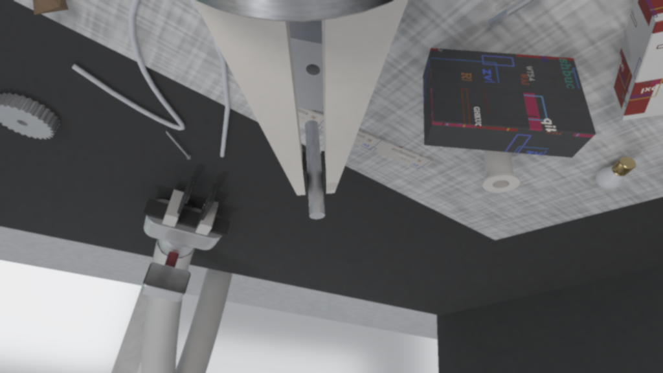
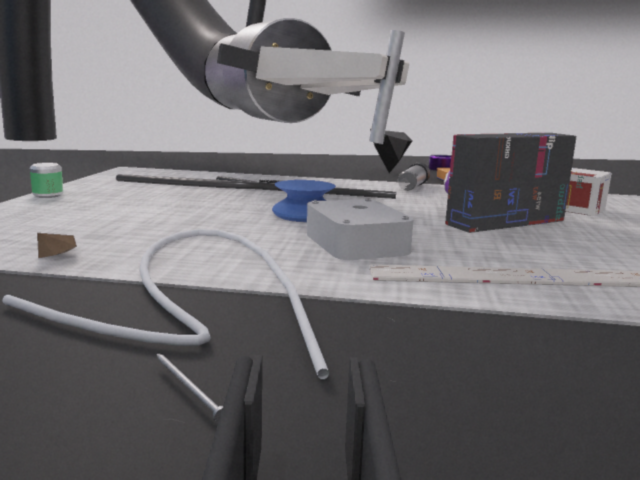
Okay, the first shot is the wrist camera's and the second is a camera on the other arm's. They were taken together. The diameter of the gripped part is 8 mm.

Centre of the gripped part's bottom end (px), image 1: (311, 124)
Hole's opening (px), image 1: (313, 69)
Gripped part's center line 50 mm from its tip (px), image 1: (316, 198)
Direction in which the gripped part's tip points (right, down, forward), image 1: [-0.07, -0.86, 0.50]
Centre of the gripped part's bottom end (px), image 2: (375, 142)
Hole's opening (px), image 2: (360, 207)
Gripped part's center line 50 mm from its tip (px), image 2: (393, 51)
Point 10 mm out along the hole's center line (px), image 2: (361, 190)
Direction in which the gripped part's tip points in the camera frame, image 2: [-0.18, 0.97, 0.17]
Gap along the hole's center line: 38 mm
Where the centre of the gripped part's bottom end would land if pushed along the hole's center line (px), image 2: (371, 209)
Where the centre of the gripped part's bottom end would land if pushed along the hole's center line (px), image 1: (319, 78)

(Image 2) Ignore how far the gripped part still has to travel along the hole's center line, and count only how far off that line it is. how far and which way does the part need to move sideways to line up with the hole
7 mm left

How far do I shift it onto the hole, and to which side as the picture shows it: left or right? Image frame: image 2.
7 mm to the left

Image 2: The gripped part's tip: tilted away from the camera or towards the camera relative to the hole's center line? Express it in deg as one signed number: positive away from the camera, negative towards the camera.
-6.4

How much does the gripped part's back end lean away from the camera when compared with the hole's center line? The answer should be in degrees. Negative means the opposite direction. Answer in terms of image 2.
6.4

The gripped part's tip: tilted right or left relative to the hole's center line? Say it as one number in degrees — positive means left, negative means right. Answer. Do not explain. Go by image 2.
8.1

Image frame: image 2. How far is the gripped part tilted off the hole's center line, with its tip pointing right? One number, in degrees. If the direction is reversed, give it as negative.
-8.1
